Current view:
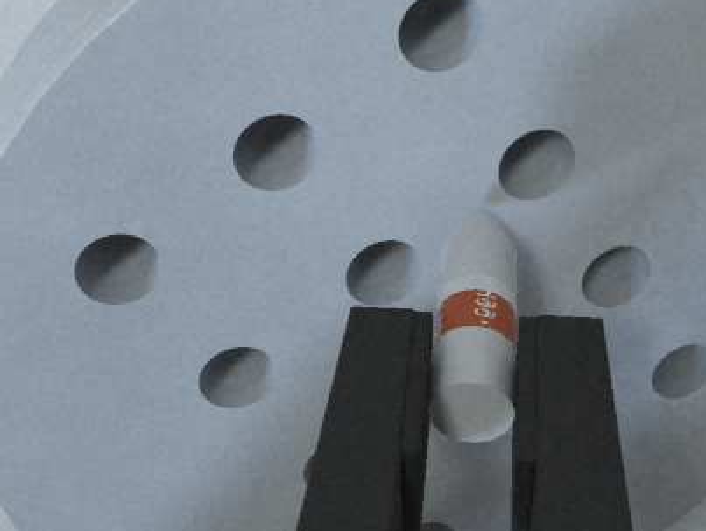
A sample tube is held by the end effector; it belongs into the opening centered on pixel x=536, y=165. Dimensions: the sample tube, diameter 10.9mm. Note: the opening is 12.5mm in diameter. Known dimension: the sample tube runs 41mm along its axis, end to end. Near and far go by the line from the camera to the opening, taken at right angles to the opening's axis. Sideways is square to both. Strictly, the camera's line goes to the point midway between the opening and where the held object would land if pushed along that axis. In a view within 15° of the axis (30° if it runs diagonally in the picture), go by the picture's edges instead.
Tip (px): (481, 214)
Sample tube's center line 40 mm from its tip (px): (471, 406)
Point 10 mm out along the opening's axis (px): (561, 199)
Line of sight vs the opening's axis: 38°
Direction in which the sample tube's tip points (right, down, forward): [0.09, -0.63, 0.77]
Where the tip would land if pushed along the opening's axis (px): (476, 206)
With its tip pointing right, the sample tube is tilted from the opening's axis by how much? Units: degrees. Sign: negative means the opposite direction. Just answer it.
20
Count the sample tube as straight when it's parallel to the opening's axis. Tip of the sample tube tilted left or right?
Right
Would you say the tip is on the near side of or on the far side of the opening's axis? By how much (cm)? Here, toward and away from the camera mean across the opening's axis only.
Far side, 0.03 cm
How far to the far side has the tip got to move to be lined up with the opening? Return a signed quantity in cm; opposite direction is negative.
-0.03
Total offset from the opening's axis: 1.12 cm
